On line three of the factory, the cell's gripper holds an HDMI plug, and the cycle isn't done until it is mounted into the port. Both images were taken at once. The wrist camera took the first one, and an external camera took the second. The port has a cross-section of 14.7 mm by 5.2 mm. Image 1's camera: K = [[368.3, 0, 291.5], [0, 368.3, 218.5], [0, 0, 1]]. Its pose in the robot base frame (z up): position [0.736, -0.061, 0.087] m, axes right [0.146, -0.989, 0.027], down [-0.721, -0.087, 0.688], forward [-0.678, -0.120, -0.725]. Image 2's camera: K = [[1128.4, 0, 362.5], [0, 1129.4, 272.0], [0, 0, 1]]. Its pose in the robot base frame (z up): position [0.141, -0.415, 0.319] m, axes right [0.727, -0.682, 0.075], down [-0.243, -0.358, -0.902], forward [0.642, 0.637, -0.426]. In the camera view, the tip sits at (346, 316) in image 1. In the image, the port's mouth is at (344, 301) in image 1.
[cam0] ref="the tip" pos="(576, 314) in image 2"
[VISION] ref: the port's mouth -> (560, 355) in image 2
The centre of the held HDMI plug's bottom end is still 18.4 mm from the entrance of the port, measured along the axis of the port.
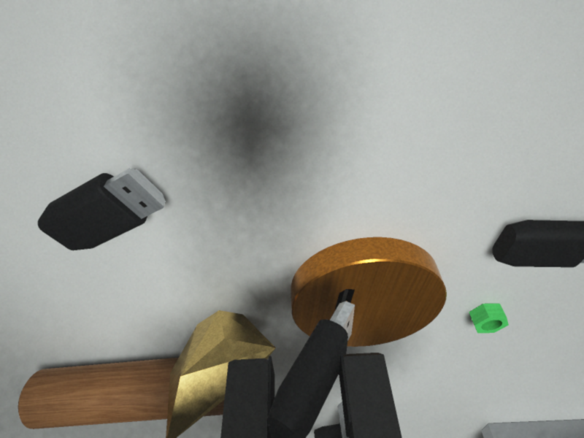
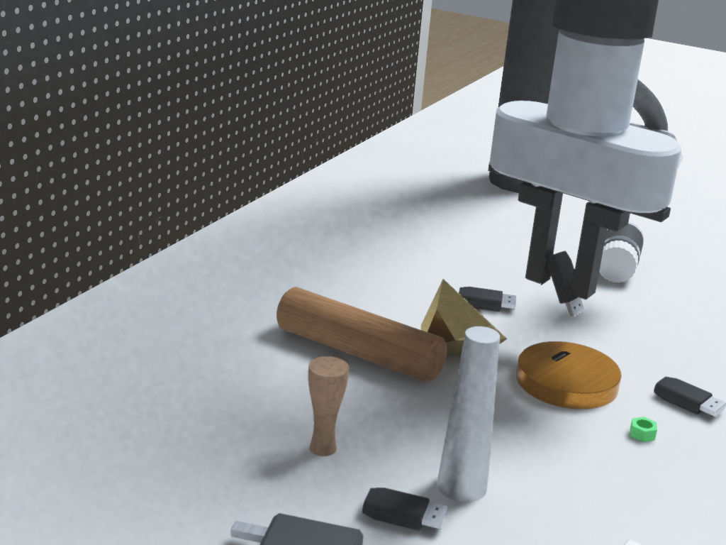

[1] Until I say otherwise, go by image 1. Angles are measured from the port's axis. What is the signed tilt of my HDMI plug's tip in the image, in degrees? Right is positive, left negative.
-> 30.2°
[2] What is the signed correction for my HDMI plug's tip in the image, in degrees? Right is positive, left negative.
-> -30.2°
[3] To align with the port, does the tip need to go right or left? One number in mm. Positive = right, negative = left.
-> 0.1
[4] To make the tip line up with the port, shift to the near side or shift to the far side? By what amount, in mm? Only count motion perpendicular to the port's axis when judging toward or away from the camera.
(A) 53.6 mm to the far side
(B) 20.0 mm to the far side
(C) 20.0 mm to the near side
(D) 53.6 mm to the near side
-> B
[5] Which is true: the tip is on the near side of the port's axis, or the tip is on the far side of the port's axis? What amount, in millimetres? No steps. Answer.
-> Near side, 20.0 mm
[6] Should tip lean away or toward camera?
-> toward
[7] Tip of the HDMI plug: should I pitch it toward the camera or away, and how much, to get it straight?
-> Toward, 9.5°
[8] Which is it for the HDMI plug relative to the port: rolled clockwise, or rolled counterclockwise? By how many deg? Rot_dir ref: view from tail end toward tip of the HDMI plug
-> Counterclockwise, 7.1 deg
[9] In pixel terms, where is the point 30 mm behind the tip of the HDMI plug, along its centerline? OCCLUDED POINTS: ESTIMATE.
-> (295, 409)
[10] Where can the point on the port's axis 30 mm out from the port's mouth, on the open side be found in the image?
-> (356, 384)
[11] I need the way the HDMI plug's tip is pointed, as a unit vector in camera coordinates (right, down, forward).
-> [0.50, -0.56, 0.66]
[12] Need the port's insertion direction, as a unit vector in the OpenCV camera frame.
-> [-0.03, -0.69, 0.73]
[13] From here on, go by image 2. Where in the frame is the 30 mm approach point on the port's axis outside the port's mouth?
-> (568, 309)
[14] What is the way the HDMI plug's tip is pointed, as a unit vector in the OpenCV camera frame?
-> [0.31, 0.95, 0.05]
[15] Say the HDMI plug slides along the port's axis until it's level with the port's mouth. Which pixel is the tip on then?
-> (571, 341)
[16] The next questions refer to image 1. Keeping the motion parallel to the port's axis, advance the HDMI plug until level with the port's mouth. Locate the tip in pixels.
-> (338, 267)
